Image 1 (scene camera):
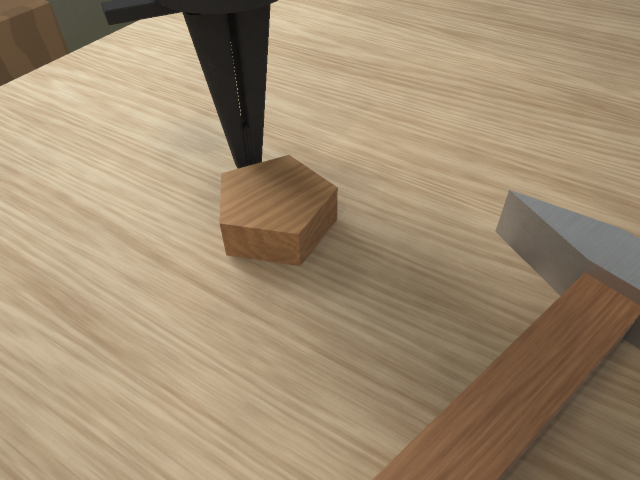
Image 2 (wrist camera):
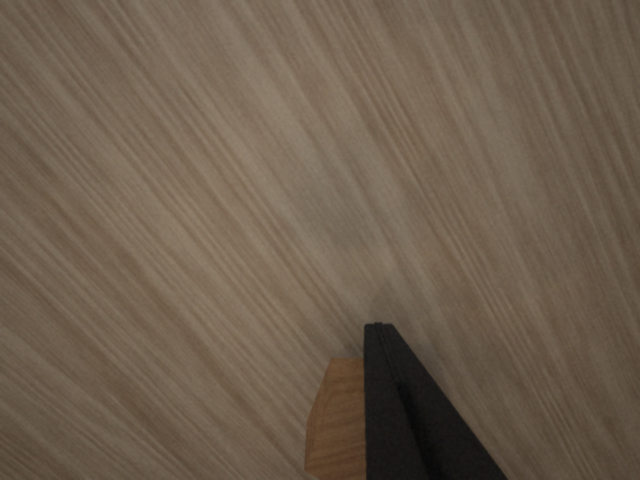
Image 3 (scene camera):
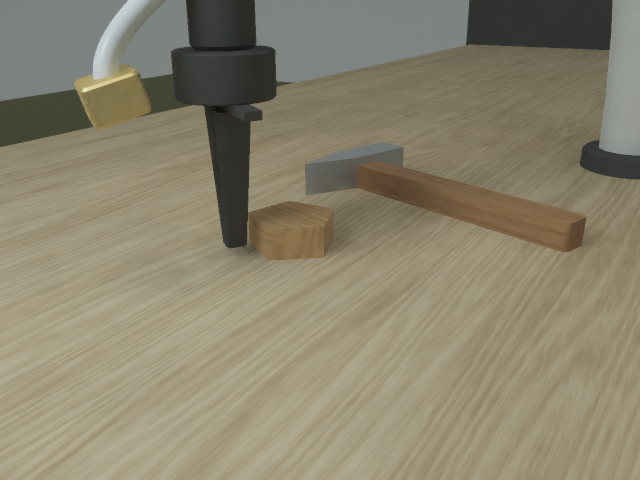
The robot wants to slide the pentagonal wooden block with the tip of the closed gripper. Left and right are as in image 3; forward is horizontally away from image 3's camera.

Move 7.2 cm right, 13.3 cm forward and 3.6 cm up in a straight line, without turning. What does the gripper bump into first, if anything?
The pentagonal wooden block
